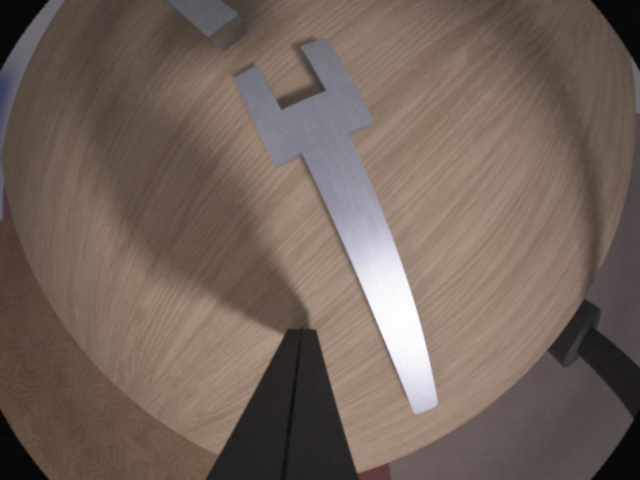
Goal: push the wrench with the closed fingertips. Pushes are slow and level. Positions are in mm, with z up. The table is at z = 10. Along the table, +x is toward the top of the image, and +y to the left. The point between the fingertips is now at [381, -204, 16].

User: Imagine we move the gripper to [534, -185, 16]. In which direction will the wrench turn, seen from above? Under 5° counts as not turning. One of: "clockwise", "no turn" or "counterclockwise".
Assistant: clockwise

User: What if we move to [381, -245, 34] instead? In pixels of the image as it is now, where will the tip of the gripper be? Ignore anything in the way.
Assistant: [384, 357]
